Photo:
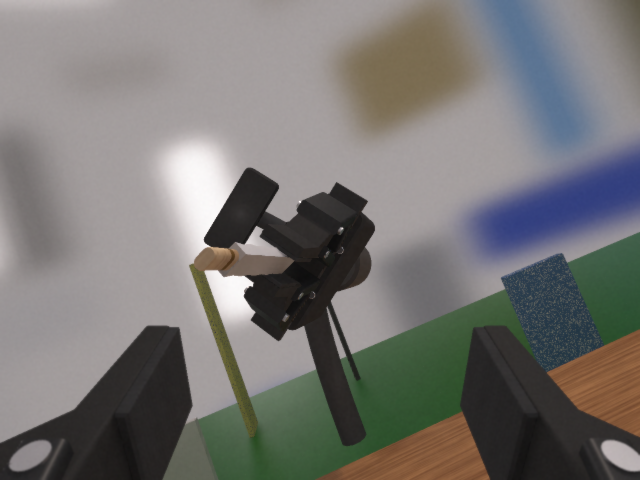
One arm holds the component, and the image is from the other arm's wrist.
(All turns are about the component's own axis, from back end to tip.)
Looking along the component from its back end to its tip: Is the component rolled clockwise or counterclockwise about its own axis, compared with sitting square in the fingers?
Counterclockwise
